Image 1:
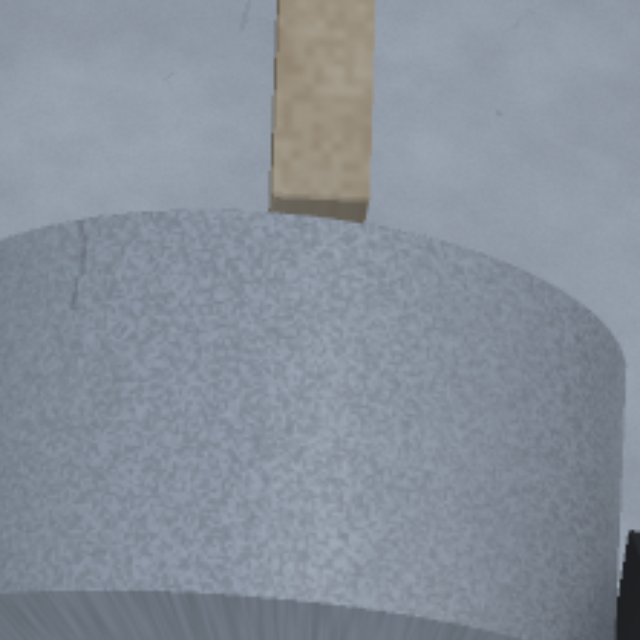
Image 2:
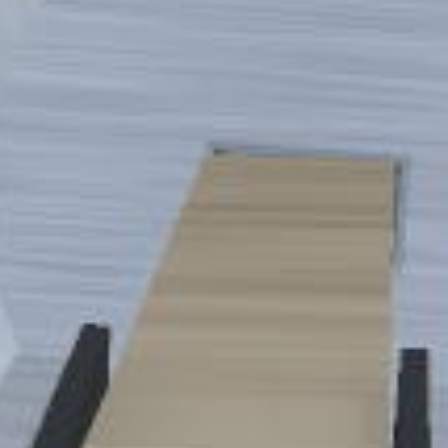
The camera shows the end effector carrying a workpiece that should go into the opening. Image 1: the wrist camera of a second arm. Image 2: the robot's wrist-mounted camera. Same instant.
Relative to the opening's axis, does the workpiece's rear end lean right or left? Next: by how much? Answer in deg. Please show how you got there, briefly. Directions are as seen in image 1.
Tip at (315, 240)
20 mm back along its center line: (322, 24)
If it were straight, that would be at (331, 24)
The difference has a component of 9.0 px left
At about 11.46 px/mm, that's 9.0 / 11.46 = 0.8 mm
Its rear end leans asin(0.8 / 20) = 2° that way, so its tip points right
So: left, 2 degrees
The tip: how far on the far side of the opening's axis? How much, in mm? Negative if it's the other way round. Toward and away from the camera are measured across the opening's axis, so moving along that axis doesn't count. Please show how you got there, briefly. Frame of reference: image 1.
Tip at (315, 240), opening at (274, 379)
Gap along the axis ≈ 12.5 mm
Pushed straight in, it lands at (304, 381)
Its miss has a component of 0.2 px away from the camera
Scale that way ≈ 4.31 px/mm
Offset = 0.2 / 4.31 = 0.0 mm
So: 0.0
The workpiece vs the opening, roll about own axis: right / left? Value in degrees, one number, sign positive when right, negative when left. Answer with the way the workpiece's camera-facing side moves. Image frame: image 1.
3
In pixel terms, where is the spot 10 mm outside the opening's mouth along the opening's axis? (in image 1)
(283, 266)
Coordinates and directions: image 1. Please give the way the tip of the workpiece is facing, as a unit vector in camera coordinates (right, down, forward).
[-0.04, 0.99, -0.15]
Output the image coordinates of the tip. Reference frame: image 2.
(298, 205)
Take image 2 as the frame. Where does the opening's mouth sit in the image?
(304, 209)
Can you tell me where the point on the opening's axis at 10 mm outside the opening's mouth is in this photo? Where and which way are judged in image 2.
(299, 230)
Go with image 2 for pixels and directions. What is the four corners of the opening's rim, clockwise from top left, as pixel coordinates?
(213, 150), (401, 164), (393, 266), (208, 253)
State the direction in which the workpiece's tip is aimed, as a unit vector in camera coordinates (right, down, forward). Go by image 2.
[0.03, -0.41, 0.91]
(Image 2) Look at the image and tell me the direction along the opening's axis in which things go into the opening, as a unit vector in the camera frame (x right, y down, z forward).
[0.03, -0.38, 0.93]
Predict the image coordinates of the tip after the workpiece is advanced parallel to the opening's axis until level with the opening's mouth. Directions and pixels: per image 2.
(304, 180)
